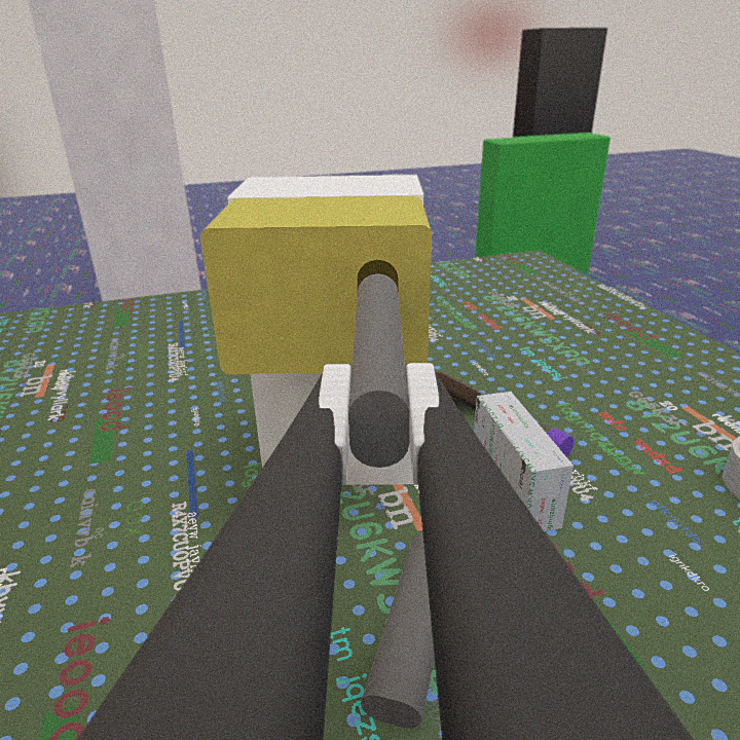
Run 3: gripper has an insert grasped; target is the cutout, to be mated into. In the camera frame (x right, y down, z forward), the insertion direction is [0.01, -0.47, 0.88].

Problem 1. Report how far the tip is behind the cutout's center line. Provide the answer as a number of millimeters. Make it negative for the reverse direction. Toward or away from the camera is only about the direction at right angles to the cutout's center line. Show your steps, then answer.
Tip at (377, 303), cutout at (377, 289)
Gap along the axis ≈ 10.6 mm
Pushed straight in, it lands at (377, 291)
Its miss has a component of 2.3 px away from the viewer
Scale that way ≈ 2.76 px/mm
Offset = 2.3 / 2.76 = 0.8 mm
So: 0.8
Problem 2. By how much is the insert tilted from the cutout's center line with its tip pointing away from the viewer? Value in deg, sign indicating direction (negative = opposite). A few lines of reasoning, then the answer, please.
If it were straight, the insert would be seen about 22° from end-on
It's seen about 22° from end-on
Its rear end leans 22 - 22 = 0°
So: 0
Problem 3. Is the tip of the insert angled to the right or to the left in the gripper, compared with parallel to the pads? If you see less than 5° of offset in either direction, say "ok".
ok
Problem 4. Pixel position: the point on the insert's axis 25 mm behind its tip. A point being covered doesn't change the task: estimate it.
(378, 335)
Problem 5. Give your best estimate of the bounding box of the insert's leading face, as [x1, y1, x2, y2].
[357, 274, 398, 330]
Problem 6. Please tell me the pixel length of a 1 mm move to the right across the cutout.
2.9
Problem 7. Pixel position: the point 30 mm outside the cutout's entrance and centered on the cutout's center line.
(378, 325)
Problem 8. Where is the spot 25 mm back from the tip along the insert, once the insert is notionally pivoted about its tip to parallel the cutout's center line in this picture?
(378, 335)
